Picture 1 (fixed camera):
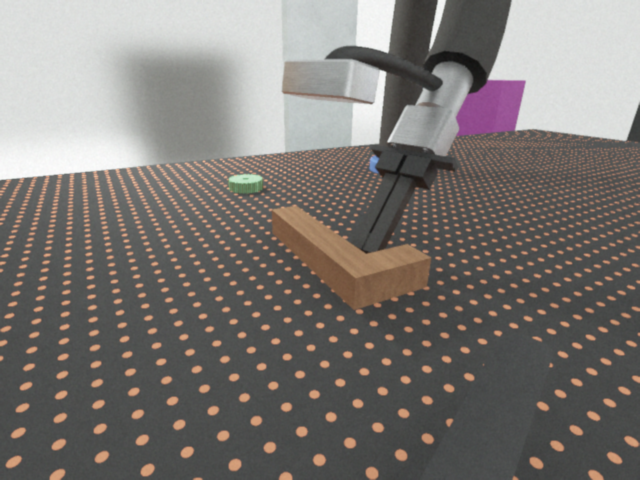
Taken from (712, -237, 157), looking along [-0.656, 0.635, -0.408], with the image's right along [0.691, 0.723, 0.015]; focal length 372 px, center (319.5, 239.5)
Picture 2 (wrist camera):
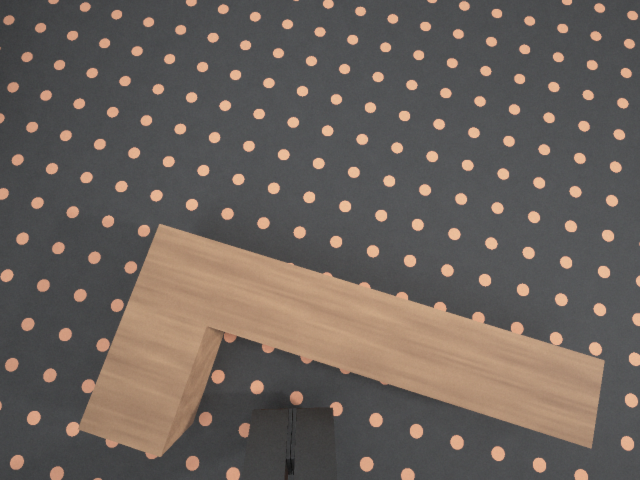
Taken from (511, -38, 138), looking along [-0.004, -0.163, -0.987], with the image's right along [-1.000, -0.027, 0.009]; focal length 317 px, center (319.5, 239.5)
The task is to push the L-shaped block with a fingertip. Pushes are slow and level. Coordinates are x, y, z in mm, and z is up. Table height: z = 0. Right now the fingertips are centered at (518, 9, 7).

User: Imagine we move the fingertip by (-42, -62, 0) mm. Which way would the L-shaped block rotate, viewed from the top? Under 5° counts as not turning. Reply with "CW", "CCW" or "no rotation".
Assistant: CCW
